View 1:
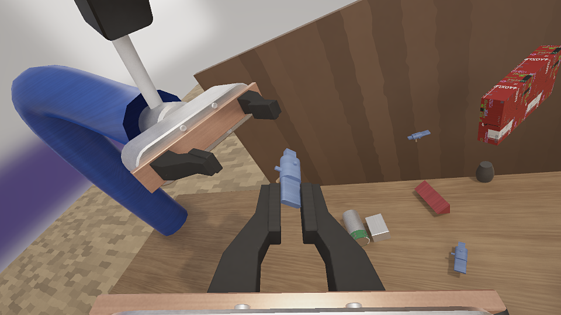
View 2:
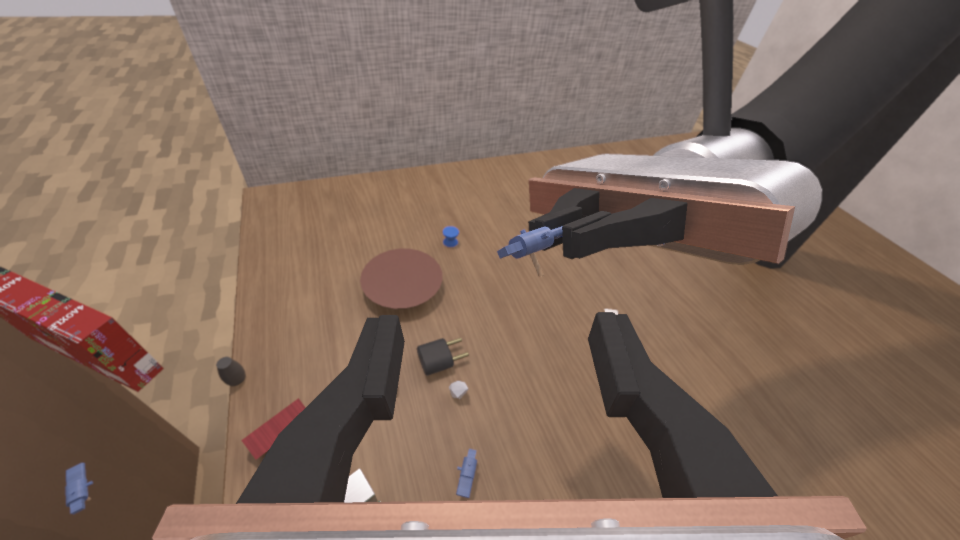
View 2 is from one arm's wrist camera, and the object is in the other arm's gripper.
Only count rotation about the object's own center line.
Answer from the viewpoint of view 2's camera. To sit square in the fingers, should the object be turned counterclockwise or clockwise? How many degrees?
31° clockwise

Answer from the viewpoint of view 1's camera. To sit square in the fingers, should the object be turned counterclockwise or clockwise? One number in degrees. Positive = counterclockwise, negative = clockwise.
31
